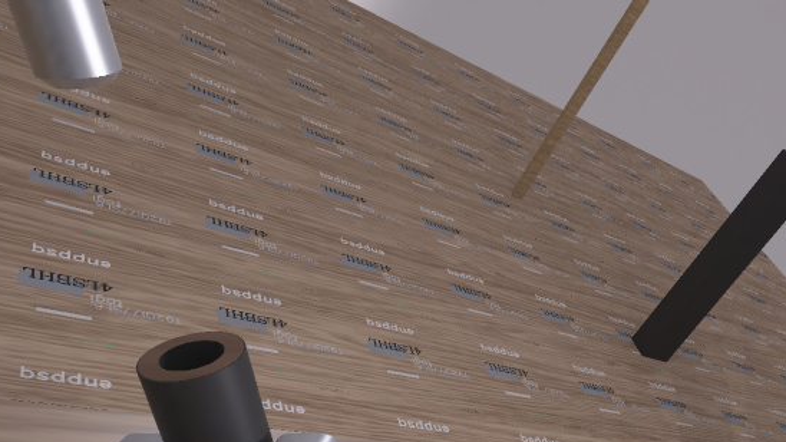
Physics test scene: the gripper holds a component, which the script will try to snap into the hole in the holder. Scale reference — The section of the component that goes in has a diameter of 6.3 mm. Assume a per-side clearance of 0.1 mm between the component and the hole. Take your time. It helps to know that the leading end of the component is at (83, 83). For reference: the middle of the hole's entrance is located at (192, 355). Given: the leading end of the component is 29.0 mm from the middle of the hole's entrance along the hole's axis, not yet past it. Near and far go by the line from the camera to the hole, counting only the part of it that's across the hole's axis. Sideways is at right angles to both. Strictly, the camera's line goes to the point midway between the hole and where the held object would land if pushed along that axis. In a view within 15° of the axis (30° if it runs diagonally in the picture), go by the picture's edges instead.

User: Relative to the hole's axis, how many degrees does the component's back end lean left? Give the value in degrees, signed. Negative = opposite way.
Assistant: 0
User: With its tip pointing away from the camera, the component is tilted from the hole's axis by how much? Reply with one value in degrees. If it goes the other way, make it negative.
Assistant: 2
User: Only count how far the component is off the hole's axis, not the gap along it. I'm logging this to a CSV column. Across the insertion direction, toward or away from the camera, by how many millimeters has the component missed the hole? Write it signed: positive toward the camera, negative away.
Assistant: 4.3
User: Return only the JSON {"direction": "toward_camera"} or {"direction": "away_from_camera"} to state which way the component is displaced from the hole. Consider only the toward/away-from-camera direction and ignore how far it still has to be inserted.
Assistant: {"direction": "toward_camera"}
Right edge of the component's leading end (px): (113, 80)
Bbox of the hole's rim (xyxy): [158, 340, 224, 371]
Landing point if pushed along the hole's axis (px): (183, 377)
